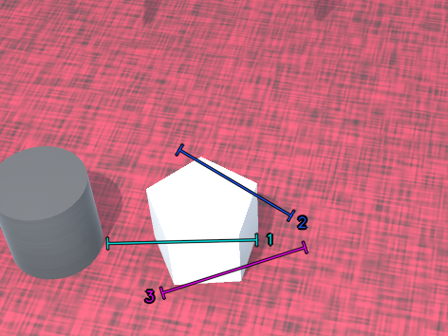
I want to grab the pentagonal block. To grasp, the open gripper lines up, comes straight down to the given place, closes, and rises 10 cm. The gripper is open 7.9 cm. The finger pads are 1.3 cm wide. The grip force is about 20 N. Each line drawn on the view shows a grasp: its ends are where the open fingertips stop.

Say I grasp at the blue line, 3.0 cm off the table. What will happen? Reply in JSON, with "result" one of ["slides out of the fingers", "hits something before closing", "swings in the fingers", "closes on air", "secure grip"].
{"result": "secure grip"}
